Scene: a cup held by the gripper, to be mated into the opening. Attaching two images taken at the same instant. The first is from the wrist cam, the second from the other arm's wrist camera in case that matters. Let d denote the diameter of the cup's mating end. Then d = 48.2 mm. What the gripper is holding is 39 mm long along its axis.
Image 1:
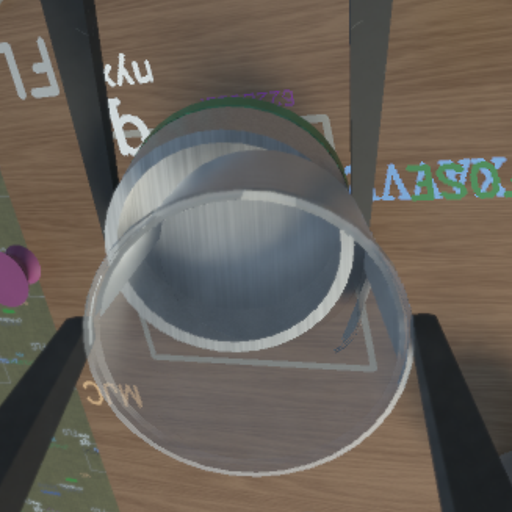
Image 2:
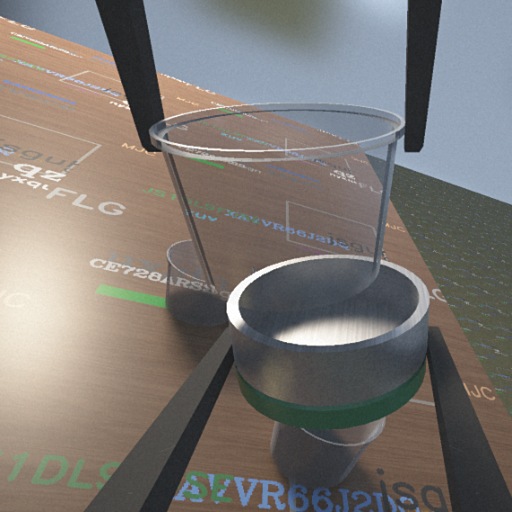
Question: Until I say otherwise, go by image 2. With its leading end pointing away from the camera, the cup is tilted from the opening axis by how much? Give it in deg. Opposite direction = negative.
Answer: 2
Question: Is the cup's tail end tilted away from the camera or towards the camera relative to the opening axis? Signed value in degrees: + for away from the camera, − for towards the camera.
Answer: -2
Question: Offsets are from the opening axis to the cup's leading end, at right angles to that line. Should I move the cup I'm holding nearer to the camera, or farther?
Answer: I should move it farther.
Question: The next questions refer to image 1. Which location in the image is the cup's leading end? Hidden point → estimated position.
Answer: (262, 251)
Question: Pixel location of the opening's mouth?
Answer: (229, 247)
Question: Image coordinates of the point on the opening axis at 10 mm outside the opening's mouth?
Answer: (225, 267)
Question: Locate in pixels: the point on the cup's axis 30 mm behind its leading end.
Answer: (252, 318)
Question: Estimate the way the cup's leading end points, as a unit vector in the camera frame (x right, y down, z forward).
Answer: [0.02, -0.39, 0.92]
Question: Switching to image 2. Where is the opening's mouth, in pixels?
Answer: (329, 294)
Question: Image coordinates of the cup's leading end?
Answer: (294, 265)
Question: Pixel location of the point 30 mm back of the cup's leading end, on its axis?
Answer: (285, 159)
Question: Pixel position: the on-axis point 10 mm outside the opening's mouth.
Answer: (328, 264)
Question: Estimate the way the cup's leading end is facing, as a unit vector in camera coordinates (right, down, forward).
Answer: [0.00, 0.89, 0.46]
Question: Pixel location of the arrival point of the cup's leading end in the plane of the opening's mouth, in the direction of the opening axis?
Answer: (297, 302)
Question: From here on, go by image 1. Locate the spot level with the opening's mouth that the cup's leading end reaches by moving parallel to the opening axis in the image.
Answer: (265, 227)
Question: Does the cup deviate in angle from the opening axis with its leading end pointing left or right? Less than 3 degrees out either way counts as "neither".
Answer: neither
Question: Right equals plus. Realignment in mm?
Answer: -8 mm
